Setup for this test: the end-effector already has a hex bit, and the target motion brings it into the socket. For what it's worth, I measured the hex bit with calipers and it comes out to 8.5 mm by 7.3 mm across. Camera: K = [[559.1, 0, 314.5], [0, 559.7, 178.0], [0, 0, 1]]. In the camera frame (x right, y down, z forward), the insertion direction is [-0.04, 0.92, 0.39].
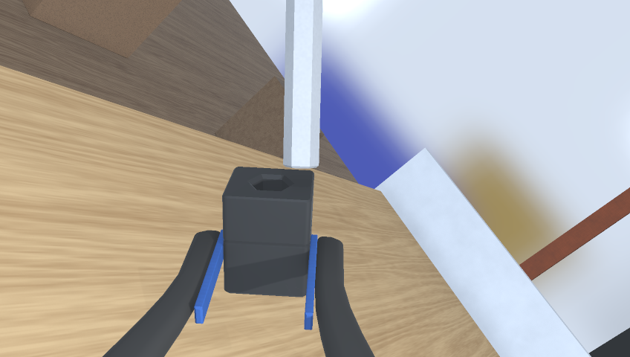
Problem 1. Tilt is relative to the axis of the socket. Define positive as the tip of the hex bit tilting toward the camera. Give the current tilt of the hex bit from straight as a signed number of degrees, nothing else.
16.4
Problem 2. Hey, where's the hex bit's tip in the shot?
(300, 167)
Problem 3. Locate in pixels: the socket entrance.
(270, 182)
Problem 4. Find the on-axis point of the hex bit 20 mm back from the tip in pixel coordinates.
(302, 81)
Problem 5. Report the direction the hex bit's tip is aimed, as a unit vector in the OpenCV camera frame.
[-0.02, 0.99, 0.11]
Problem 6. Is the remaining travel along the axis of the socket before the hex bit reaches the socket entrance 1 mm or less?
No
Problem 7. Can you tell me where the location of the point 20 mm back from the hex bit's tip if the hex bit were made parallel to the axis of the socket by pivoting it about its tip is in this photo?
(304, 84)
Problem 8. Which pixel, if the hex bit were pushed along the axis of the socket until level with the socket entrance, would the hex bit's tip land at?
(300, 183)
